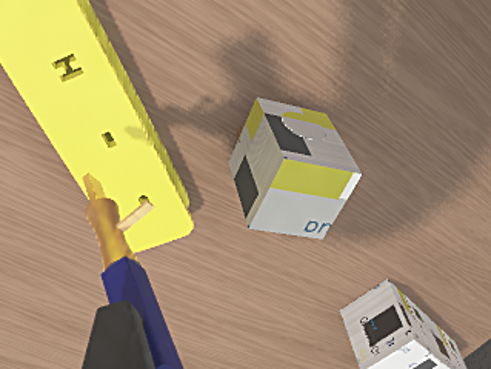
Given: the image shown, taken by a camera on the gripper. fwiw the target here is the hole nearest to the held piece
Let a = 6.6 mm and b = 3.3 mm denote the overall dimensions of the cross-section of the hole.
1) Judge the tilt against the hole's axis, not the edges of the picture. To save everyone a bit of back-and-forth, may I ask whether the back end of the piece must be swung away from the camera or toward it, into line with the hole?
Away
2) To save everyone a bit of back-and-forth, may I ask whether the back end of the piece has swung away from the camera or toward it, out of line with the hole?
Toward
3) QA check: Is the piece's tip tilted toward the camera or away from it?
The tip is tilted 3° away from the camera.
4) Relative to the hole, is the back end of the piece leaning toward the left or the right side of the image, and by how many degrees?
Toward the right side, 12 degrees
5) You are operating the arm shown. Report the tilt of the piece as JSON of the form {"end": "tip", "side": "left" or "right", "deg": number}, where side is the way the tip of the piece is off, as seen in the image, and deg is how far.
{"end": "tip", "side": "left", "deg": 12}
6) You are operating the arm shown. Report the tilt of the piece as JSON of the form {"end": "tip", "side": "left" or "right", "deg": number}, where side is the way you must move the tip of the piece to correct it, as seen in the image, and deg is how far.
{"end": "tip", "side": "right", "deg": 12}
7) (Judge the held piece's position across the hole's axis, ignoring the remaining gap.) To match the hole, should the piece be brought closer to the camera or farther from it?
Farther
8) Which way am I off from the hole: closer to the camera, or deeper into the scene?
Closer to the camera.
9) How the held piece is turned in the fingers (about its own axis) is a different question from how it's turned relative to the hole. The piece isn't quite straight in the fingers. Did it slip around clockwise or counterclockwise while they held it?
It slipped around counterclockwise, 15 degrees.
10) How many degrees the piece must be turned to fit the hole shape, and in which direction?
15° clockwise
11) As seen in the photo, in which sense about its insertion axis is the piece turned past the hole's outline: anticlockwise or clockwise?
anticlockwise
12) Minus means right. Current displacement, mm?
5.4 mm
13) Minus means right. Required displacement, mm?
-5.4 mm
